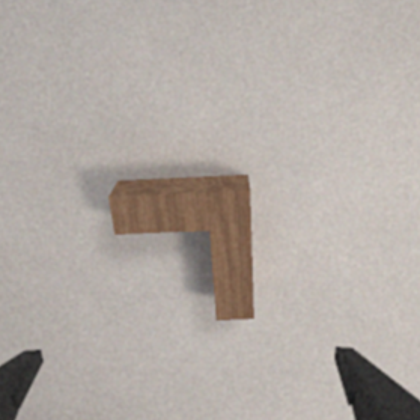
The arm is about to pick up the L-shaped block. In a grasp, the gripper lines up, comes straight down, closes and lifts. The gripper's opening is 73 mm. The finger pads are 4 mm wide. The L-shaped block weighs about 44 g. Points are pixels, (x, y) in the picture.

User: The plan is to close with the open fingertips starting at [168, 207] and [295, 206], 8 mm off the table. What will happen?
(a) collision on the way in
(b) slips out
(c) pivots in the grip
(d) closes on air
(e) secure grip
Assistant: a
